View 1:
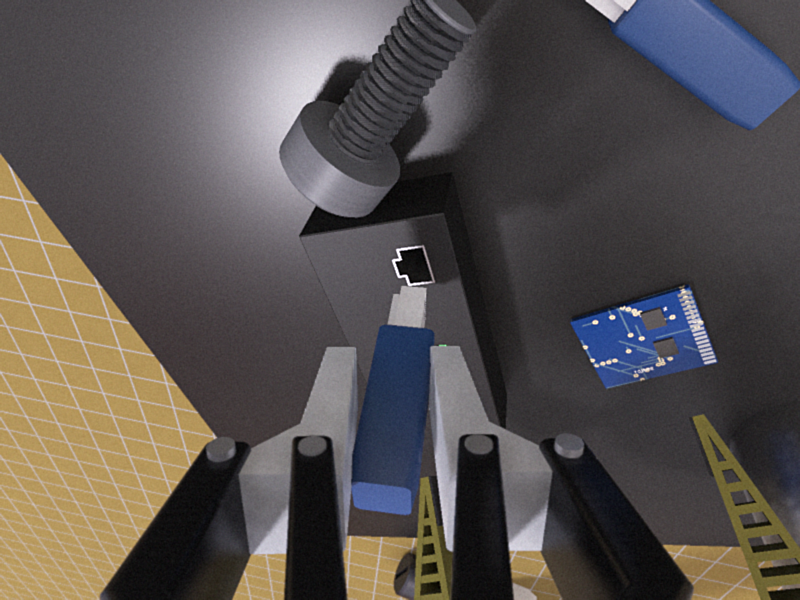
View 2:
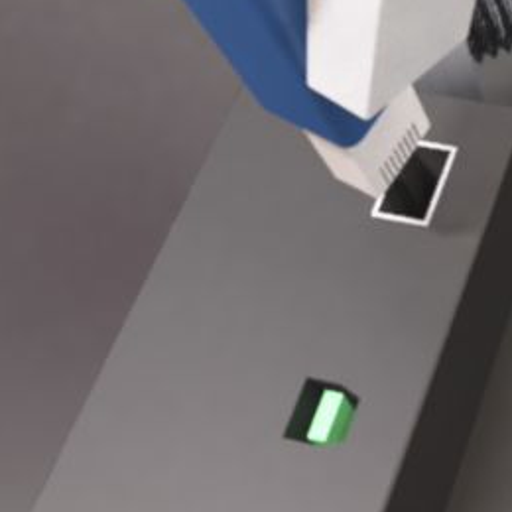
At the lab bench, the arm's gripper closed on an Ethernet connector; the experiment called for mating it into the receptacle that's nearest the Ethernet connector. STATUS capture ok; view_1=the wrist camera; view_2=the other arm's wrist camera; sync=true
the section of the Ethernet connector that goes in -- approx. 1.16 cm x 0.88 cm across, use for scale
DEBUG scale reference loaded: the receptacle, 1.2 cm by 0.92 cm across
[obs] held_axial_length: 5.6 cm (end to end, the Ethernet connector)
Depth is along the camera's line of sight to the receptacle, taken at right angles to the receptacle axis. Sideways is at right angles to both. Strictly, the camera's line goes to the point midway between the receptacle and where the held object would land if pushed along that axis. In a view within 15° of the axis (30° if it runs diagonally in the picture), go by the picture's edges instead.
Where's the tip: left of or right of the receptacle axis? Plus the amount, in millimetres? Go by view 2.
Left, 2.2 mm
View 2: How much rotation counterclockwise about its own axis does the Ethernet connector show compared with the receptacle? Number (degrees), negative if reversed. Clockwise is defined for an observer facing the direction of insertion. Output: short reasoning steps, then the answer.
Across its tip, its midline runs from x=358, y=189 to x=409, y=116
Matched to the receptacle, that would run from x=370, y=193 to x=397, y=112
So it's rolled about 16° clockwise
Answer: -16
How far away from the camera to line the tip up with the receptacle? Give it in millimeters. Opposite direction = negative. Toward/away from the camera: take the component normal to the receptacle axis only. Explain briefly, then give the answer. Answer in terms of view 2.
View 2: tip at x=384, y=152, receptacle at x=414, y=181
View 1: tip at x=414, y=301, receptacle at x=415, y=266
Let g be the gap along the axis, d the offset away from view 2's camera, and s the offset to the right in view 2
s ≈ -2.2 mm
In view 2 it looks 4.5 mm out along the axis: 0.63 g + 0.78 d + 0.01 s = 4.5
In view 1 it looks 9.4 mm out along the axis: 0.61 g - 0.34 d - 0.71 s = 9.4
Solving: g = 11.1 mm, d = -3.2 mm
Answer: 3.2
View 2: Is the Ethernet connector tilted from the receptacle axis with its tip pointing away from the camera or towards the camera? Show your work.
Tip at x=384, y=152
20 mm back along its center line: x=324, y=48
If it were straight, that would be at x=331, y=31
The difference has a component of 13.1 px towards the camera
At about 7.12 px/mm, that's 13.1 / 7.12 = 1.8 mm
Its rear end leans asin(1.8 / 20) = 5° that way, so its tip points away from the camera
Answer: Away
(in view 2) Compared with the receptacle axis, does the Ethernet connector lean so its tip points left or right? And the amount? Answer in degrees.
Right, 4°
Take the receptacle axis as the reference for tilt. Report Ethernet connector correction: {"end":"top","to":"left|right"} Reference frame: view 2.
{"end":"top","to":"right"}
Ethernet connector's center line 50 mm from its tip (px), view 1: x=385, y=472
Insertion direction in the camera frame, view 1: [0.18, -0.64, 0.75]
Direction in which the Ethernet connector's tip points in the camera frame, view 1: [0.14, -0.72, 0.68]
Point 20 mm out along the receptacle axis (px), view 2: x=372, y=77
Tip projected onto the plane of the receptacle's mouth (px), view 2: x=406, y=204
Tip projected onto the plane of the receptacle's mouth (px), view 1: x=419, y=276
